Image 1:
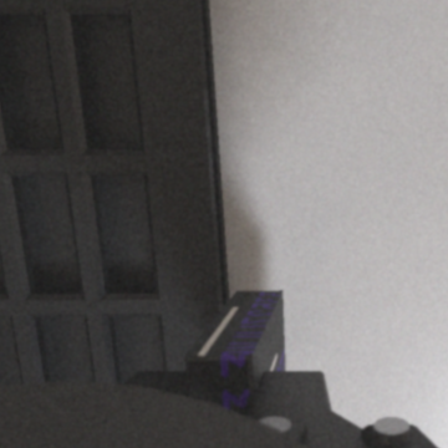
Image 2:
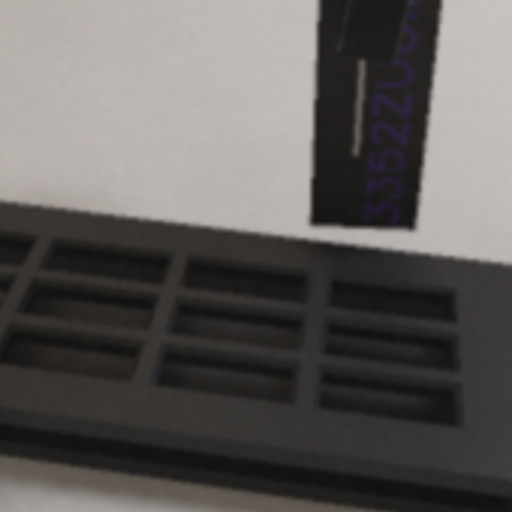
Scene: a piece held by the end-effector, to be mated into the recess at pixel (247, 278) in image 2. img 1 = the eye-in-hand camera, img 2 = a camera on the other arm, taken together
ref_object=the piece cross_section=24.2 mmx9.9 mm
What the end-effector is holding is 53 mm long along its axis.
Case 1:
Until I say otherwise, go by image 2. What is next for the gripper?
Swing the piece's tail end 5 deg right, pivoting on its tip. Move the piece 23.6 mm left and 28.4 mm closer to the camera. Then push it straight in.
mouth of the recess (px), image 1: (122,237)
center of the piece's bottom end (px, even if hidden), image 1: (262,344)
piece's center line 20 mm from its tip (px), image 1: (250,370)
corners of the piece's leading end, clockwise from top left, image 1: (240,293), (280,292), (283,393), (245,393)
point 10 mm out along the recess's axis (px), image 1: (106,247)
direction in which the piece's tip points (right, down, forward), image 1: [-0.03, -0.25, 0.97]
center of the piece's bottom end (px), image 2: (362,219)
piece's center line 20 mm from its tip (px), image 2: (369,138)
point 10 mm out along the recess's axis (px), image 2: (251,238)
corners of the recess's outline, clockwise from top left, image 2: (193,257), (307,272), (304,300), (184,285)
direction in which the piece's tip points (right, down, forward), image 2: [0.03, 0.78, 0.63]
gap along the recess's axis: 1.2 mm
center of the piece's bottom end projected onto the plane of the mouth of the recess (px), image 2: (362,224)
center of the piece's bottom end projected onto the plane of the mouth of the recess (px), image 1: (263,342)

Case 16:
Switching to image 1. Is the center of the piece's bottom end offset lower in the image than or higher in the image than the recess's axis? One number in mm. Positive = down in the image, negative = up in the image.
+23.5

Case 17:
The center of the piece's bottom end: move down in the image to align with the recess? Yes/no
no

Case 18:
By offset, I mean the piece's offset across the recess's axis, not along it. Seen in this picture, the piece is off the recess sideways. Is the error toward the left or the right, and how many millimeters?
Toward the right, 28.4 mm

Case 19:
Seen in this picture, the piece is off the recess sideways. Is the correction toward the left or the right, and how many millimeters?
Toward the left, 28.4 mm
